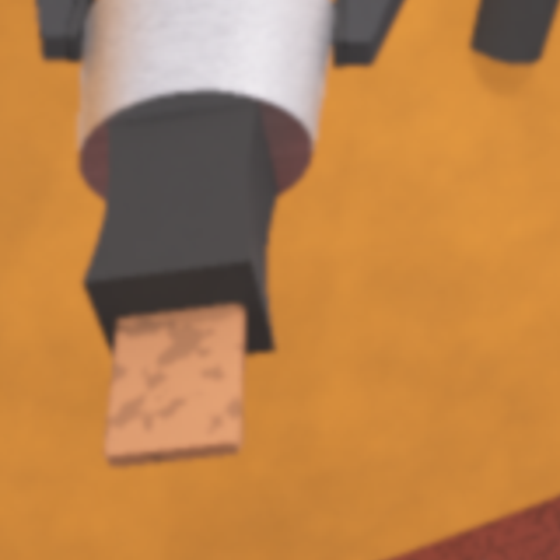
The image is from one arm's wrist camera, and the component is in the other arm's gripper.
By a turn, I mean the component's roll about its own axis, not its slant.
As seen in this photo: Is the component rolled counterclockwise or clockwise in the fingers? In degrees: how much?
Counterclockwise, 10°
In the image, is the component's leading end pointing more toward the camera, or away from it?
Toward
